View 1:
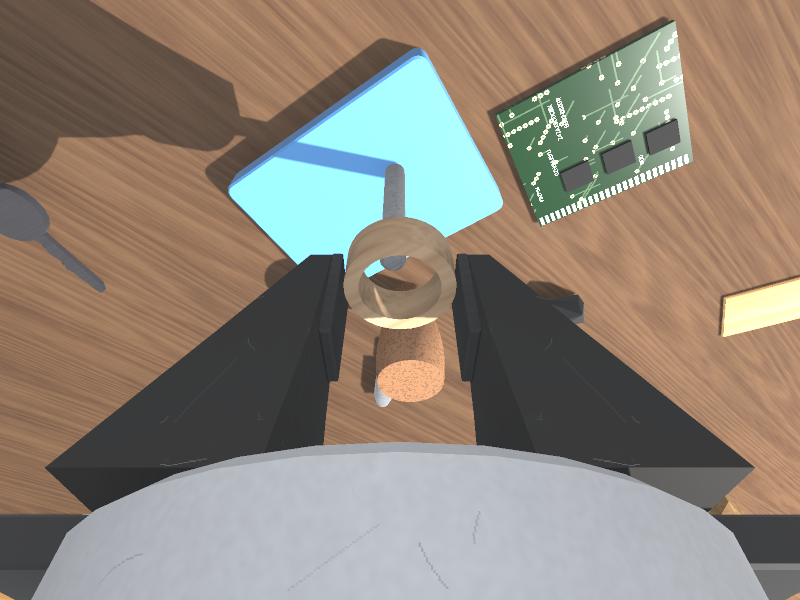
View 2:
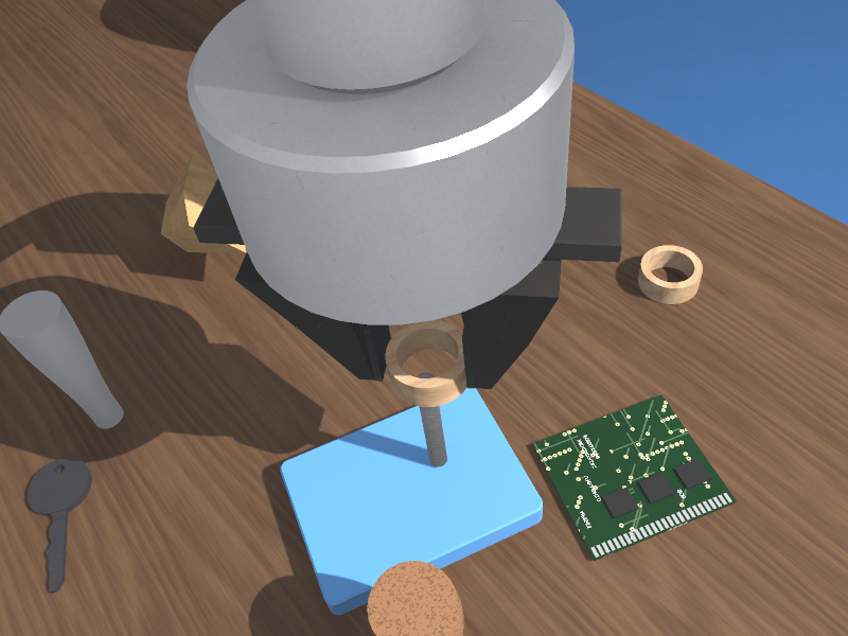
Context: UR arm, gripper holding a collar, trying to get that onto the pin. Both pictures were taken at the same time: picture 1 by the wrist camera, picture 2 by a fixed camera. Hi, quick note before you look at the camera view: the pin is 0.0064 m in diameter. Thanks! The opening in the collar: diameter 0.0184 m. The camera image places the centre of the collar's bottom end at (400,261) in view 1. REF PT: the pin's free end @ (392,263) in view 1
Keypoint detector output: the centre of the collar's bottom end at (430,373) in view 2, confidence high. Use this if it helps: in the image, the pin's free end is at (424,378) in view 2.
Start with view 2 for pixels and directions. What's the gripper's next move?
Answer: It's lined up and straight, so push it straight on.

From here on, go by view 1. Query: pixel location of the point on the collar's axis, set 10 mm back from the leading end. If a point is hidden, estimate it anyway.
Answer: (400,288)

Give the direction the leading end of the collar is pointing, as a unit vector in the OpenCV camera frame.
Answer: [0.00, -0.66, 0.75]

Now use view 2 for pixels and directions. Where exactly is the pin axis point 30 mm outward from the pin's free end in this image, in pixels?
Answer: (413,315)

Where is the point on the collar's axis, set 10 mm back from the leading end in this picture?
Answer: (427,353)

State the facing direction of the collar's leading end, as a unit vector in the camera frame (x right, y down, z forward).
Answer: [0.10, 0.64, 0.76]

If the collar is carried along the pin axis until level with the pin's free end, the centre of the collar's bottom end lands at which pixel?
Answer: (430,375)

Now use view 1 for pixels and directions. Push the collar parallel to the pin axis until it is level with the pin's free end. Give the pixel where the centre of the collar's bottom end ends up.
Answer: (400,258)
